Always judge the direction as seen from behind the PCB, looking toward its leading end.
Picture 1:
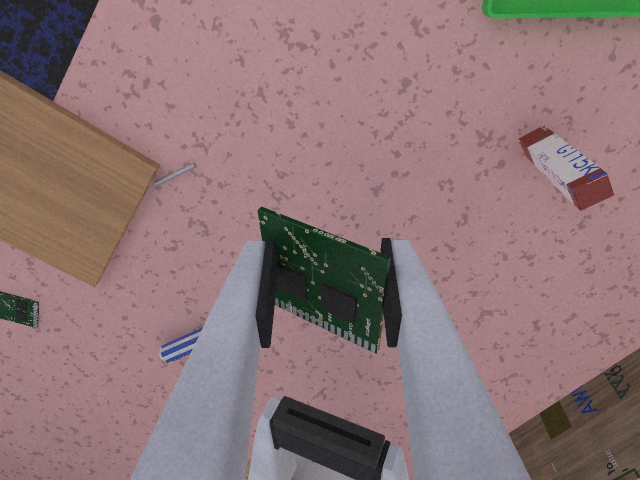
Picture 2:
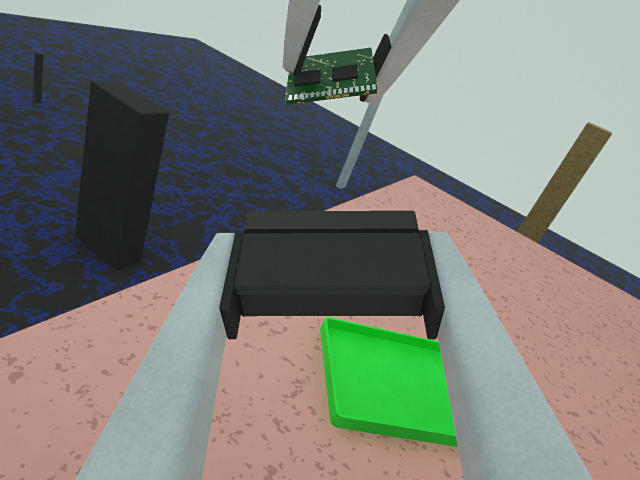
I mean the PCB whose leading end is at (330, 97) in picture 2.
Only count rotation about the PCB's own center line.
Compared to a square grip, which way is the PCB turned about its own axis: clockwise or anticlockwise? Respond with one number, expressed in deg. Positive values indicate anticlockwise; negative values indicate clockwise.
-30

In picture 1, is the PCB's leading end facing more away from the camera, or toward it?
away
